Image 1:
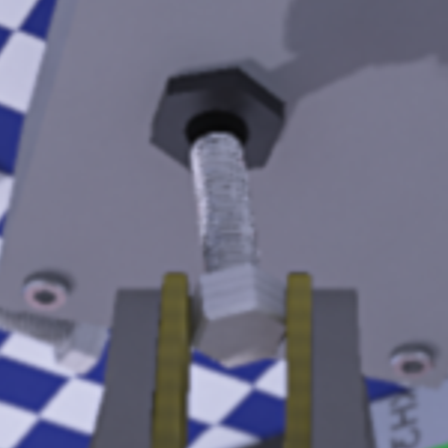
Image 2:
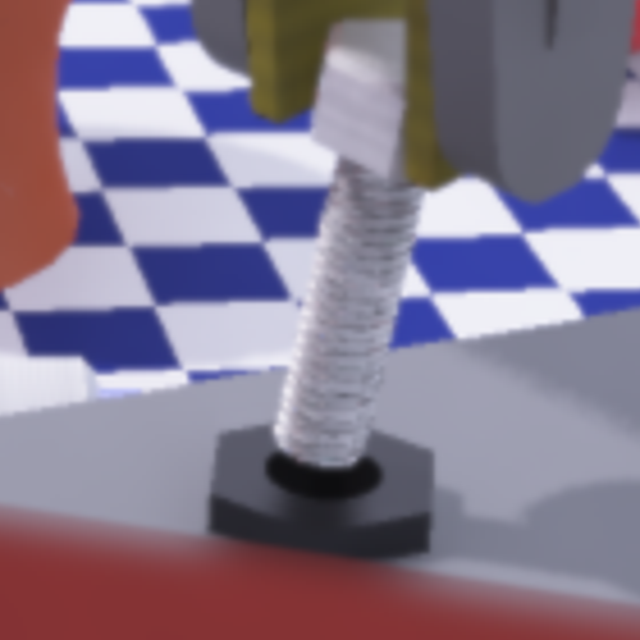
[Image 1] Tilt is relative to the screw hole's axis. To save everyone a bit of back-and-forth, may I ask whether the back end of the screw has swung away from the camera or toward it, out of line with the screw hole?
Toward

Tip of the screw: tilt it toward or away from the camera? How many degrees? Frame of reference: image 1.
Toward, 2.7°

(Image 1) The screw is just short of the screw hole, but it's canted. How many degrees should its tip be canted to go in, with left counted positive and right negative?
-7.8°
